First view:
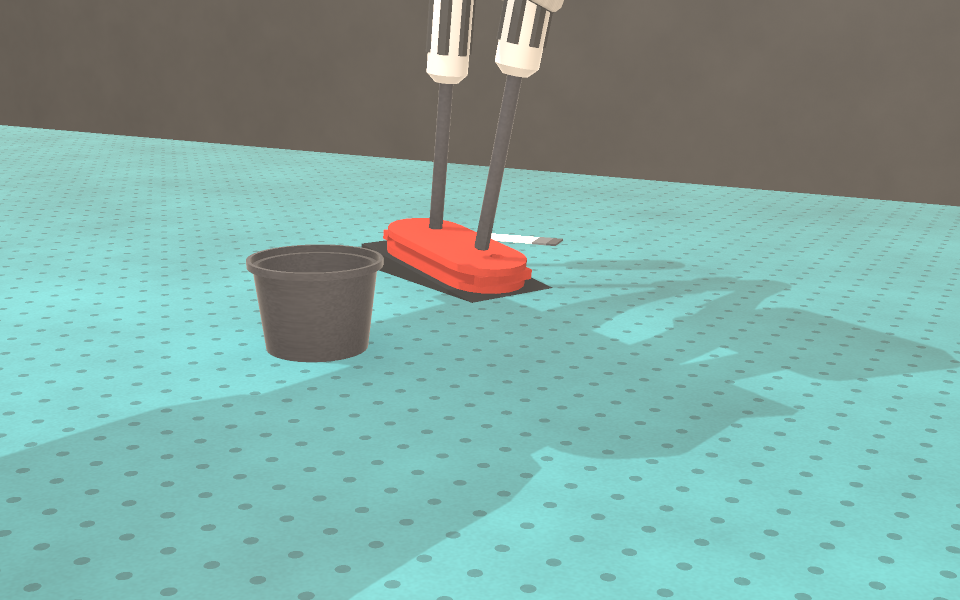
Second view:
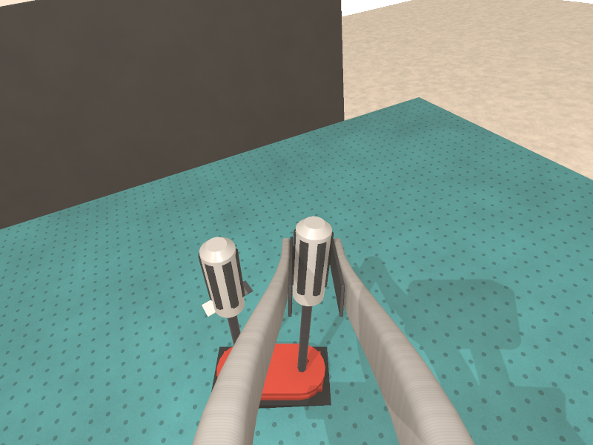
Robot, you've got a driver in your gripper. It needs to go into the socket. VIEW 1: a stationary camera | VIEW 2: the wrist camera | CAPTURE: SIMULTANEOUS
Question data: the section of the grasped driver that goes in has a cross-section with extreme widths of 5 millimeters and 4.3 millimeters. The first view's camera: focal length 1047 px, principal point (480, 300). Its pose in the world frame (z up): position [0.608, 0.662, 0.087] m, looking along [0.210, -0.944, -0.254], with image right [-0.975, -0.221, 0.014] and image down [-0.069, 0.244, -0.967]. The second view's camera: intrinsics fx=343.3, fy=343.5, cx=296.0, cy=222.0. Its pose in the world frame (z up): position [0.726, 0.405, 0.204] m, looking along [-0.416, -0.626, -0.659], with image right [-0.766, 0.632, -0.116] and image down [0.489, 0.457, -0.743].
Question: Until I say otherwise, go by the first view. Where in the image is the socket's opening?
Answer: (497, 256)
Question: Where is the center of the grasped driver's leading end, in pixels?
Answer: (481, 248)
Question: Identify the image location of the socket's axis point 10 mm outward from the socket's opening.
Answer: (499, 228)
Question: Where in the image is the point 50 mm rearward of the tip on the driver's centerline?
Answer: (509, 102)
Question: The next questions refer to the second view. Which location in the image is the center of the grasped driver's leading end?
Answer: (301, 368)
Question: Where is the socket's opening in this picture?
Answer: (304, 361)
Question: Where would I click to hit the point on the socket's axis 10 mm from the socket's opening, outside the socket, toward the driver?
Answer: (304, 352)
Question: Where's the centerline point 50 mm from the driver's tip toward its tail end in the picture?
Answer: (306, 311)
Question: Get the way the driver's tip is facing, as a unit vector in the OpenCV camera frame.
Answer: [-0.04, 0.81, 0.59]
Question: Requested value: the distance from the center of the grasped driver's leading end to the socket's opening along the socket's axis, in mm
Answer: 3.0 mm
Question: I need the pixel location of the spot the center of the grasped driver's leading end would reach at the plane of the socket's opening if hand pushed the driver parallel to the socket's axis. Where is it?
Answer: (301, 371)
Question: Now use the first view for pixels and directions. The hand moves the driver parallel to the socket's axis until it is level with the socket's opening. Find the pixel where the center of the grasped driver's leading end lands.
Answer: (480, 257)
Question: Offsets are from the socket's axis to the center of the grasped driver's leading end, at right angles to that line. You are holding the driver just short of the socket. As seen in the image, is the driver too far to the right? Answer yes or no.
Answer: No
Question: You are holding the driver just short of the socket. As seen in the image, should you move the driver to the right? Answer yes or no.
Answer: Yes
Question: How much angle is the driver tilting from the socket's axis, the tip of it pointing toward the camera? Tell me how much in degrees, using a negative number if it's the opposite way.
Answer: 2
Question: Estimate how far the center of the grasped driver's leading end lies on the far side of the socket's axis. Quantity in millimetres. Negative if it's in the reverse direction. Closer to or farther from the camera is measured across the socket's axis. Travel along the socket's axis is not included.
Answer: -2.6
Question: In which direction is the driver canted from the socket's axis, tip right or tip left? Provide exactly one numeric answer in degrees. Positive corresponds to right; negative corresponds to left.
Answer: -6
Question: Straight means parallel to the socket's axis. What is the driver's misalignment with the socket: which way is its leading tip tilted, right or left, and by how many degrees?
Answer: Left, 6 degrees
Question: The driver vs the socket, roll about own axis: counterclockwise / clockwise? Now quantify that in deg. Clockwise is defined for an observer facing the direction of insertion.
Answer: Unclear from this view: somewhere between 15° clockwise and 13° counterclockwise. A closer look or another angle would help.
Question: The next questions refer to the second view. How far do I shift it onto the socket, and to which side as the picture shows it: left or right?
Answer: 1.4 mm to the right
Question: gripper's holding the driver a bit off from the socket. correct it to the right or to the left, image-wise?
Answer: to the right
